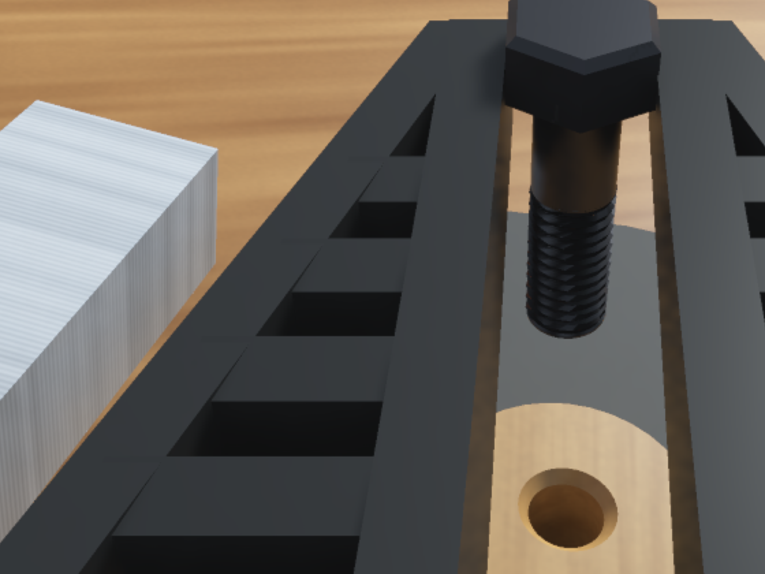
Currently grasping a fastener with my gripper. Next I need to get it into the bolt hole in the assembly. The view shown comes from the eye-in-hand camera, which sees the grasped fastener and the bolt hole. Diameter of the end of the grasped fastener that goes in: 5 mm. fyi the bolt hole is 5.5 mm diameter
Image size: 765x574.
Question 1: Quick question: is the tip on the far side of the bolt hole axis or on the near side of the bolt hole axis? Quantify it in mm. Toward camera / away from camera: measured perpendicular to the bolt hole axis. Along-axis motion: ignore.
Near side, 1.4 mm
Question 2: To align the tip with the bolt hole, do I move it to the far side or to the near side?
Far side
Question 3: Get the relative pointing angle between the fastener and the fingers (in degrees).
91°
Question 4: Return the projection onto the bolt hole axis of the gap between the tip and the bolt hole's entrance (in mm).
19.7 mm
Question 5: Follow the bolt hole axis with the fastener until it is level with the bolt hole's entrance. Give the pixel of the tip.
(519, 512)
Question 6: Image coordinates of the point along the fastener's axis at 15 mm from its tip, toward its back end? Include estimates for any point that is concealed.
(578, 110)
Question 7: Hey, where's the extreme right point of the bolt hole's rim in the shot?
(605, 518)
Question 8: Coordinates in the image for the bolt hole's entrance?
(568, 508)
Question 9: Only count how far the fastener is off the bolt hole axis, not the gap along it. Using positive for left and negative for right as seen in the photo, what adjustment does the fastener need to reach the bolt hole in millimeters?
-3.2 mm
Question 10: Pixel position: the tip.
(565, 312)
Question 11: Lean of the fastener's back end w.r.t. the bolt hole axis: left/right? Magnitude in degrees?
Left, 7°
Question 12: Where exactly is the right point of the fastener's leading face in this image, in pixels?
(605, 318)
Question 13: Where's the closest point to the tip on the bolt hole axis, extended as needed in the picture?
(620, 309)
